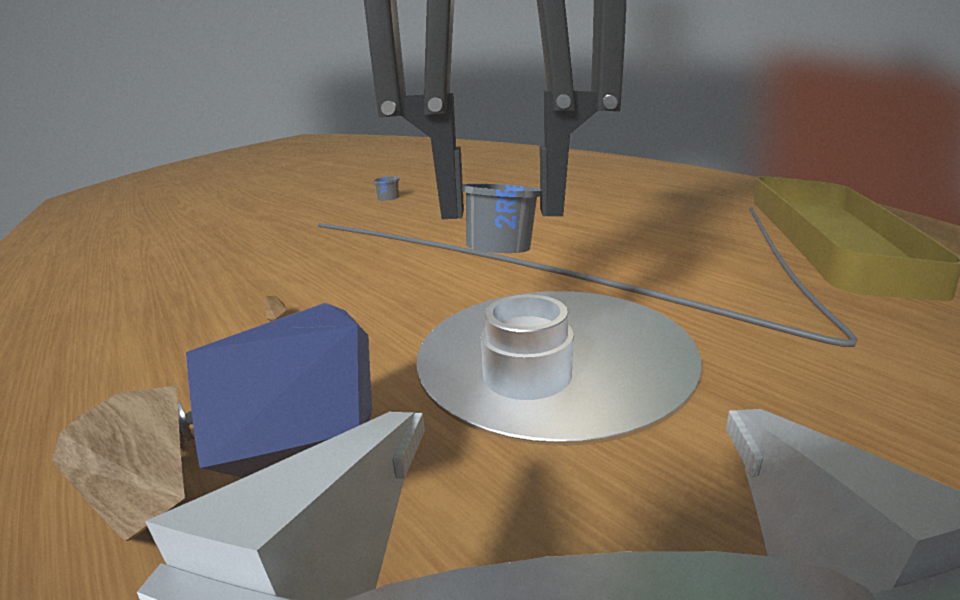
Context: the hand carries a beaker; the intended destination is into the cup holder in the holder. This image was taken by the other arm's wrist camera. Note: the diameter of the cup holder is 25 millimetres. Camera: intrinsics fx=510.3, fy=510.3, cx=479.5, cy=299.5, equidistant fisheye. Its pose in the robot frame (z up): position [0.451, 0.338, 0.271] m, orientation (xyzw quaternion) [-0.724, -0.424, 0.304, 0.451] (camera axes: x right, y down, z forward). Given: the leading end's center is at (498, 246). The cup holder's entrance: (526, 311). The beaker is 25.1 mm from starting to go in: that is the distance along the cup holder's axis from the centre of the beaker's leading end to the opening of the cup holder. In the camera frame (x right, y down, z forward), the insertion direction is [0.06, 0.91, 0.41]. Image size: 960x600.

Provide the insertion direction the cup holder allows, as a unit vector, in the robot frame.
[0.00, 0.00, -1.00]

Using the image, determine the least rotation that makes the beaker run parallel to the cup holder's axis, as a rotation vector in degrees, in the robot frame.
[9, 4, 0]

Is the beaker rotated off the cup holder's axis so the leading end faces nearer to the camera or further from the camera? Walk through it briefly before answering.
If it were straight, the beaker would be seen about 72° from end-on
It's seen about 79° from end-on
Its rear end leans 79 - 72 = 7° further from the camera, so its leading end points nearer to the camera
=> Nearer

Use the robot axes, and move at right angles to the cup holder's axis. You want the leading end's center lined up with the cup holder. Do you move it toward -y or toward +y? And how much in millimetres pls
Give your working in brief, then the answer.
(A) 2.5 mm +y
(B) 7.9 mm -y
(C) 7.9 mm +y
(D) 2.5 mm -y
Move to the right ≈ 9.4 mm, along [0.50, 0.87, 0.00]
Move further from the camera ≈ -0.5 mm, along [-0.87, 0.50, 0.00]
y: 9.4 × 0.87 + -0.5 × 0.5 = 7.9 mm
=> C

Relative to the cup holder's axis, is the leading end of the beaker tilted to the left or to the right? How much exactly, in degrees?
6° left

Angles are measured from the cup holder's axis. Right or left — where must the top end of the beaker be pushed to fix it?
It must be pushed to the left.

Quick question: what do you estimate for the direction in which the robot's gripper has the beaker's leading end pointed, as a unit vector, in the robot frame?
[0.06, -0.16, -0.99]

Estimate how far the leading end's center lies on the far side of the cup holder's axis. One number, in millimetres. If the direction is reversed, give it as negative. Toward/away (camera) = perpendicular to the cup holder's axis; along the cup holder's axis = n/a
0.5

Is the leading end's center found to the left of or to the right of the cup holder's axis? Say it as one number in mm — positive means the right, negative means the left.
-9.4

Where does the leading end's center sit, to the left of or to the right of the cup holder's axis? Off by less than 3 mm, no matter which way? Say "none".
Left

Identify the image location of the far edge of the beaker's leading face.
(498, 240)

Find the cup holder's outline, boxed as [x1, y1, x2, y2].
[492, 297, 560, 326]

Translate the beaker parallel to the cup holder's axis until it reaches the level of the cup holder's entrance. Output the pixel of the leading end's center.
(501, 311)
